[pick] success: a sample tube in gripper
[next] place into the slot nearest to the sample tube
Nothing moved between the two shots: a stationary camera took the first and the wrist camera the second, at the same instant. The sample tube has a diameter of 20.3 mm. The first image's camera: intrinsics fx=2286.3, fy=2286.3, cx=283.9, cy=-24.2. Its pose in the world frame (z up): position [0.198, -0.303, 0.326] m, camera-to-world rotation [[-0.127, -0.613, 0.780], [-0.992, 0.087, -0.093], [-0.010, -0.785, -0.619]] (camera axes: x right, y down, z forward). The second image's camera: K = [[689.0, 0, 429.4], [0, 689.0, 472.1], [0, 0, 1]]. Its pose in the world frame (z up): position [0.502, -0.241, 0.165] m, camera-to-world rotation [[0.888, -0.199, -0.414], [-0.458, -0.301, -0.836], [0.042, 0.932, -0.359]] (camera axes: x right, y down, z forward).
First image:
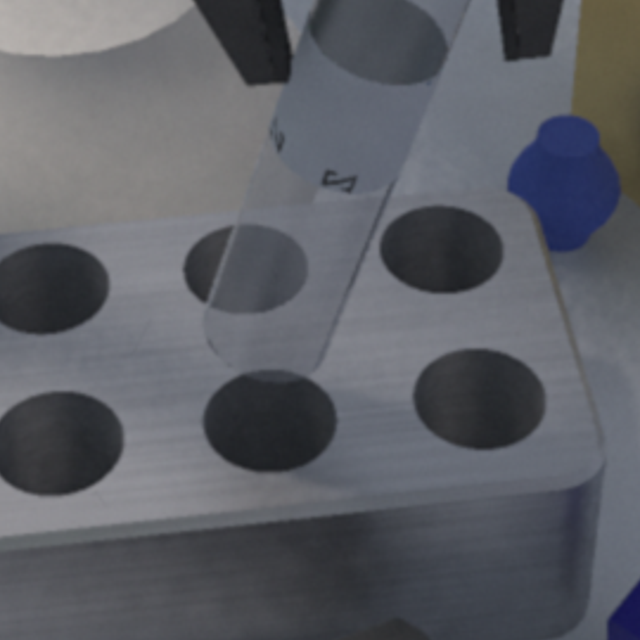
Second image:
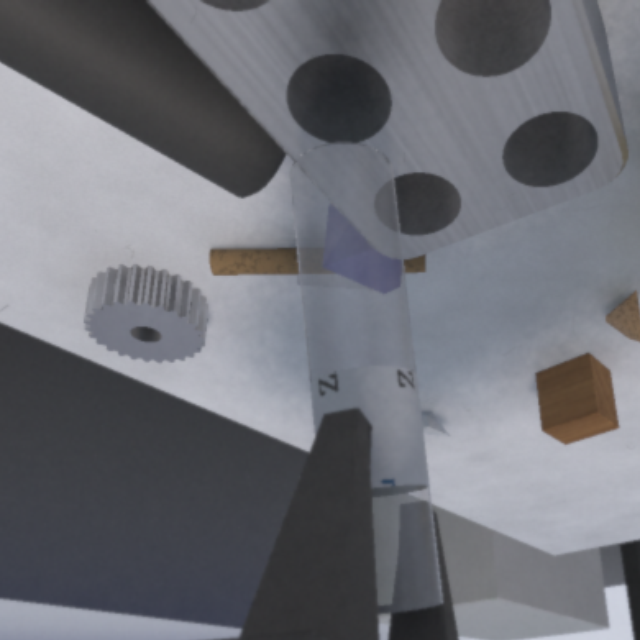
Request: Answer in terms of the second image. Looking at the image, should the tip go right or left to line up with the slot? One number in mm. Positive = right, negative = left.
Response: -0.4
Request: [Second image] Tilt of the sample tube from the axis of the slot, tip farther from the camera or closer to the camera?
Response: Closer
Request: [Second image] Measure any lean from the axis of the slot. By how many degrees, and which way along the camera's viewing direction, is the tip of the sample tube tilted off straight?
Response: 14.1° toward the camera
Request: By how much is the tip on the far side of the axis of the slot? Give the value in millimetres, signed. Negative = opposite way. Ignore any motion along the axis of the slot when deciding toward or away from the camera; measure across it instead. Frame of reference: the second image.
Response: -0.9
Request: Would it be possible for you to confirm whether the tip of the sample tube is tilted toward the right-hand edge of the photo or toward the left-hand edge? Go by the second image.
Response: It is tilted toward the left-hand edge.
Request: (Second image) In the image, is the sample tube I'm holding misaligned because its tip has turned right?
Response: No
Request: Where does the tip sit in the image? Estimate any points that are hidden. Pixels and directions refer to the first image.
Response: (264, 335)
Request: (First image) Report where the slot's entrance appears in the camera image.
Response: (270, 420)
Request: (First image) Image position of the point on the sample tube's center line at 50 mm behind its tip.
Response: (350, 107)
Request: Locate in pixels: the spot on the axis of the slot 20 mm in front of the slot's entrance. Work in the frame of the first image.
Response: (268, 334)
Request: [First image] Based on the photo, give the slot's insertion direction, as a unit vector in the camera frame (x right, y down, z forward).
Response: [0.01, 0.79, 0.62]
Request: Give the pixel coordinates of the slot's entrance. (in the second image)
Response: (339, 102)
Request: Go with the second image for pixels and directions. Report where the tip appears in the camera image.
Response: (341, 169)
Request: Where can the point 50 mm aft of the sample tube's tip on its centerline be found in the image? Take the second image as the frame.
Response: (367, 418)
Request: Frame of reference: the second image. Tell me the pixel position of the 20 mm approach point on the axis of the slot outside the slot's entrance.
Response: (339, 177)
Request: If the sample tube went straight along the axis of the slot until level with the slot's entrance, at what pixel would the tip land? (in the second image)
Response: (341, 98)
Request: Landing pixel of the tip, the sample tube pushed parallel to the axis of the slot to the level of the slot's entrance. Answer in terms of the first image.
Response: (266, 416)
